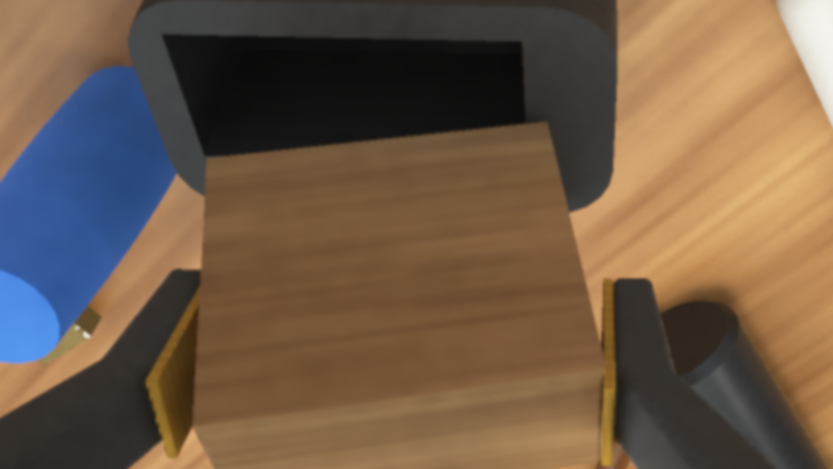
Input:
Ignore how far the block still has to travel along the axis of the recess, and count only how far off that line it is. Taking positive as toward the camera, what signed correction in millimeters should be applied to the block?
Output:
+11 mm
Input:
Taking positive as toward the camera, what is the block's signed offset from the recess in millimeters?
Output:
-11 mm
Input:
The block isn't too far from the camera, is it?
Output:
Yes, it is.
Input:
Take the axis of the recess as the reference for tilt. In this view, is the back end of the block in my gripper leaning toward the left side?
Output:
No
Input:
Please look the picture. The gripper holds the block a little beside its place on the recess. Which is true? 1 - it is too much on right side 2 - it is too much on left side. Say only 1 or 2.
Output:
1
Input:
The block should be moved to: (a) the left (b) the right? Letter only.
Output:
a
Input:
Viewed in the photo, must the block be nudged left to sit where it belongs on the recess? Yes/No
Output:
Yes
